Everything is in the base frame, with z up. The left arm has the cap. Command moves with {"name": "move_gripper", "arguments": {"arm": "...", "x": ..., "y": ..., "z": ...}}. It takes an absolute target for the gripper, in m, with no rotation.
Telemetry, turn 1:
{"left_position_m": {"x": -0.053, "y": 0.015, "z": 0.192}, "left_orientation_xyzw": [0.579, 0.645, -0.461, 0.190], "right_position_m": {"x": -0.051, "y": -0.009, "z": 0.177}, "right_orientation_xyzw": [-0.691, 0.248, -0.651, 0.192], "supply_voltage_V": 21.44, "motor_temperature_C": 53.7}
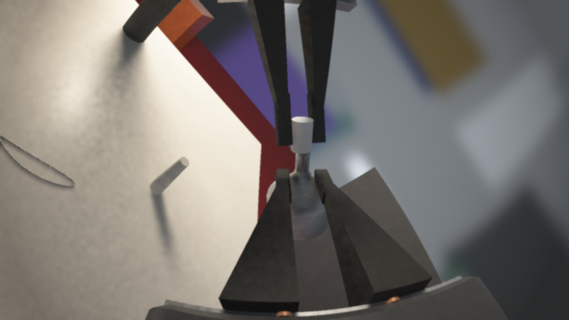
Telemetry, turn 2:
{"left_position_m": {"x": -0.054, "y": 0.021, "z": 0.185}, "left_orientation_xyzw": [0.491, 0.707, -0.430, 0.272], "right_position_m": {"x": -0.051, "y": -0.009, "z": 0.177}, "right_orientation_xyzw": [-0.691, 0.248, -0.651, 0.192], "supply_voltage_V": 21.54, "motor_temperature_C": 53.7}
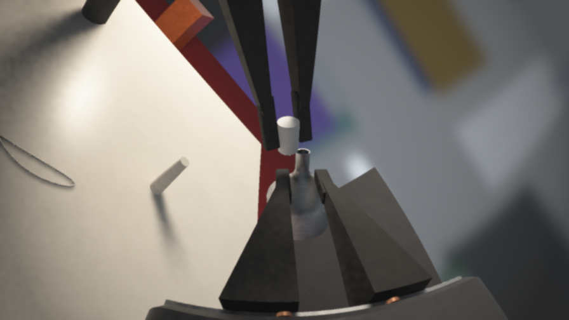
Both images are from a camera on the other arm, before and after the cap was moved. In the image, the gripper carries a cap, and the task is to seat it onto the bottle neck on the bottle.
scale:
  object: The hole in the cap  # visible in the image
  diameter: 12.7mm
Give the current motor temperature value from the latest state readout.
53.7 C

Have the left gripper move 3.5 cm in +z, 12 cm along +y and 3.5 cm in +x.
{"name": "move_gripper", "arguments": {"arm": "left", "x": -0.019, "y": 0.141, "z": 0.220}}
